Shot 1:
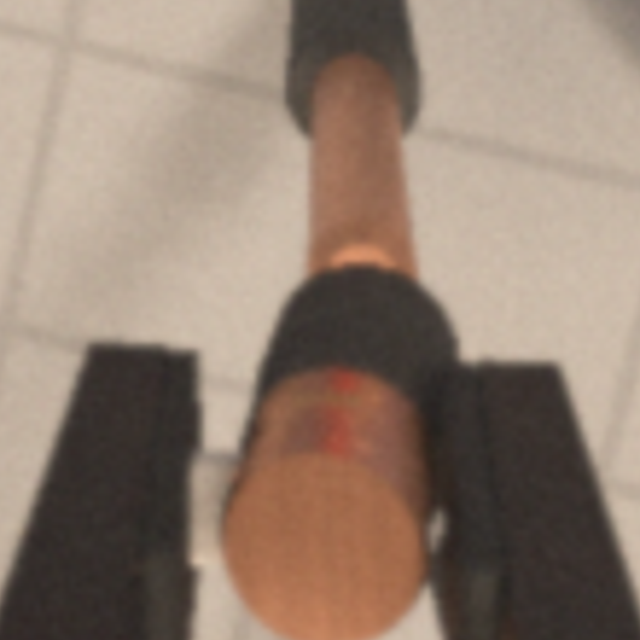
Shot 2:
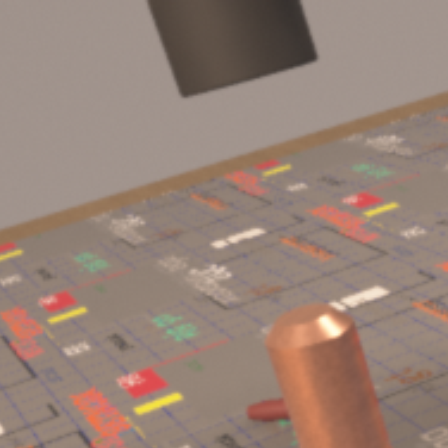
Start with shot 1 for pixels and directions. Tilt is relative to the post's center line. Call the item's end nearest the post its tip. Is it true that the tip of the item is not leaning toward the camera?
Yes

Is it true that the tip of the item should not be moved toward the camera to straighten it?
No

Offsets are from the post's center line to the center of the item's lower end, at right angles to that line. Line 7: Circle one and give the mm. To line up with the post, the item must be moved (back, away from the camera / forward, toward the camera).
Back, away from the camera, 3.8 mm

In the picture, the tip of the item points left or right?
right

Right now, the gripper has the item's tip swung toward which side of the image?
Right

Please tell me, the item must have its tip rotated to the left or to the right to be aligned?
To the left.
